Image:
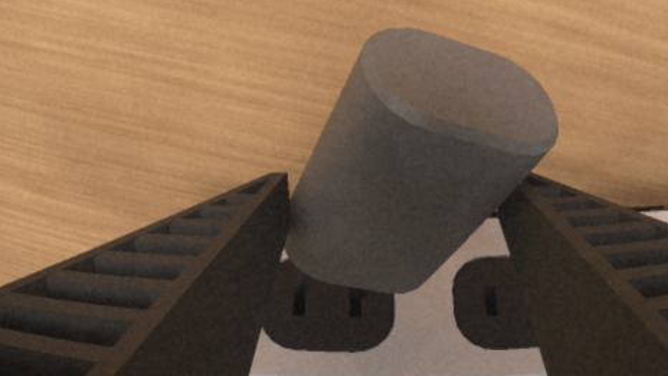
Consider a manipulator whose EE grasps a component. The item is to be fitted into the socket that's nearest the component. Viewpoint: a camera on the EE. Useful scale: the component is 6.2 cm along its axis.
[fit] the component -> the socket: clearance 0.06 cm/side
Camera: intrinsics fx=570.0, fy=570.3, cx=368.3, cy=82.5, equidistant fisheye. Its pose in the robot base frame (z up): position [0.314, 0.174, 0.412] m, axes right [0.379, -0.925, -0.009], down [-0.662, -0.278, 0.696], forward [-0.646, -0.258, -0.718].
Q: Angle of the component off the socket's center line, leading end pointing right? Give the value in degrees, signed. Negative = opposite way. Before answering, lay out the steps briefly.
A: Leading end at (329, 282)
50 mm back along its center line: (433, 137)
If it were straight, that would be at (316, 128)
The difference has a component of 116.6 px right
At about 6.85 px/mm, that's 116.6 / 6.85 = 17.0 mm
Its back end leans asin(17.0 / 50) = 20° that way, so its leading end points left
=> -20
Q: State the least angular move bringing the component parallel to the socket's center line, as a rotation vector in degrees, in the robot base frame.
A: [0, -1, 20]
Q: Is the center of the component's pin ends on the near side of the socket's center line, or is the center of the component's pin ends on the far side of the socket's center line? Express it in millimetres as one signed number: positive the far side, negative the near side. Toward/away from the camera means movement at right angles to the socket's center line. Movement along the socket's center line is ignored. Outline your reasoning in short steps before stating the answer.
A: Leading end at (329, 282), socket at (327, 301)
Gap along the axis ≈ 9.6 mm
Pushed straight in, it lands at (331, 300)
Its miss has a component of 0.7 px to the far side
Scale that way ≈ 3.95 px/mm
Offset = 0.7 / 3.95 = 0.2 mm
=> 0.2
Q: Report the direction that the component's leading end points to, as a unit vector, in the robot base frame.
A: [-1.00, -0.02, 0.02]
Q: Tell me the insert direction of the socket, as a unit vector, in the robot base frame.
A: [-0.93, -0.36, 0.00]
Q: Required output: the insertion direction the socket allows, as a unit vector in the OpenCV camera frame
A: [-0.02, 0.72, 0.70]
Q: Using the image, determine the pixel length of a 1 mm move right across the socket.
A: 4.4
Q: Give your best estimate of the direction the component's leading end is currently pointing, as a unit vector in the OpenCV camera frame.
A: [-0.36, 0.68, 0.64]
